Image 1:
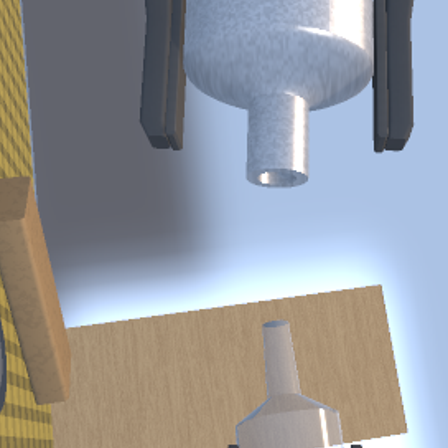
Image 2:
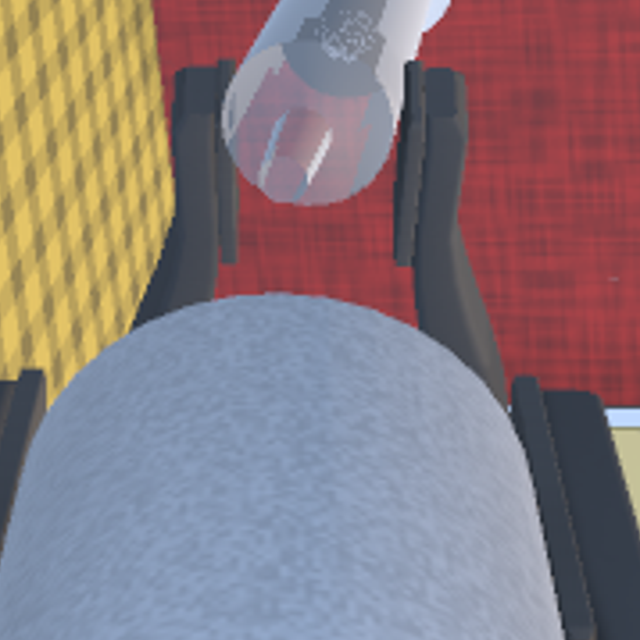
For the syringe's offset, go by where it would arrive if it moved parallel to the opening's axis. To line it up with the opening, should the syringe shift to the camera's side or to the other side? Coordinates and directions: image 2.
the other side

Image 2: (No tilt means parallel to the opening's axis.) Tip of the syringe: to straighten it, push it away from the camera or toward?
Away

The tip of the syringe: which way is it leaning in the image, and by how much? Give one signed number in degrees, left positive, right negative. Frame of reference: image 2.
8°
